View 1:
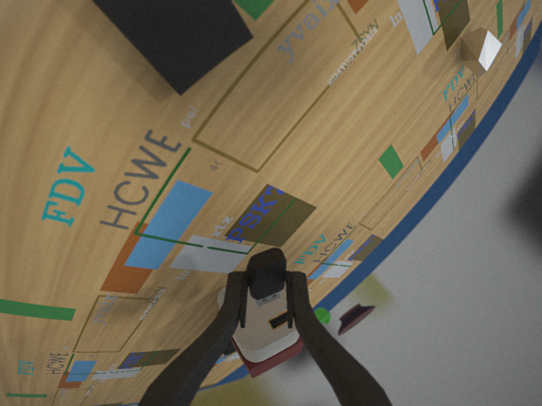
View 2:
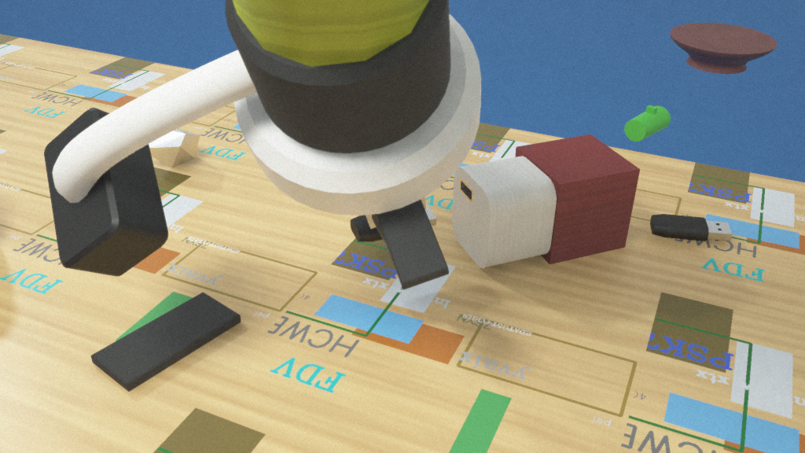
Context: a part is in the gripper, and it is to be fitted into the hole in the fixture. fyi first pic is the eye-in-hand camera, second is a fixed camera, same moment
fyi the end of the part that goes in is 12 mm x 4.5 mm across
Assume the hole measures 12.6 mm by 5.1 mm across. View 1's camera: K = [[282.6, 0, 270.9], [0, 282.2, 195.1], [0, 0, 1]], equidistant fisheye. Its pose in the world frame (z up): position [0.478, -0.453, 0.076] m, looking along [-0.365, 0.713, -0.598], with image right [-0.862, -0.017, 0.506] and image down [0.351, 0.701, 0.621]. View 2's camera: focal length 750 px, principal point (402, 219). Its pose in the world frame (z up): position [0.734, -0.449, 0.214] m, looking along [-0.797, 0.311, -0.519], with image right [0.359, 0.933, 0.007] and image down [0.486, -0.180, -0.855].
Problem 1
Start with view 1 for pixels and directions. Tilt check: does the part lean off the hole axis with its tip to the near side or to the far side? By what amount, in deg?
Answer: 1° to the far side
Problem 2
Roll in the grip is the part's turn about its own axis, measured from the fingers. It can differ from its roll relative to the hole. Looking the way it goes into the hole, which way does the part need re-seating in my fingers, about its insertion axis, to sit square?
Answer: Clockwise
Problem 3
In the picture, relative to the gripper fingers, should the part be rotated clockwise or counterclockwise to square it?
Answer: It should be rotated clockwise.
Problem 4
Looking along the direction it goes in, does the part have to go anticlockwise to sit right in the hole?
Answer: Yes
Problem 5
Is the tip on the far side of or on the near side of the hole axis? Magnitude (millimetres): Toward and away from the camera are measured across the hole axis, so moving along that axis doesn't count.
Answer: 3.5 mm to the far side
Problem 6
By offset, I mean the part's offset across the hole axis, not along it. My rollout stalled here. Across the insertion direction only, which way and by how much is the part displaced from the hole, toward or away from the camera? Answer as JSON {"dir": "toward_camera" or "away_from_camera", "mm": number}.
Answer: {"dir": "away_from_camera", "mm": 3.5}
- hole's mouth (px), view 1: (281, 319)
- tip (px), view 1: (267, 298)
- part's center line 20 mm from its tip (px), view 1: (267, 280)
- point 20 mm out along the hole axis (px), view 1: (282, 306)
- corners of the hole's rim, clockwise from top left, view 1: (268, 321), (288, 310), (293, 317), (273, 328)
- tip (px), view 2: (431, 214)
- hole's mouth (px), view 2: (466, 190)
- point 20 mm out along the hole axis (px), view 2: (428, 197)
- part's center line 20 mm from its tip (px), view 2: (393, 222)
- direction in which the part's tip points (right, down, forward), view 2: [0.93, -0.19, 0.33]
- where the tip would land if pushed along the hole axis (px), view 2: (469, 207)
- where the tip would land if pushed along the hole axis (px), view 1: (267, 312)
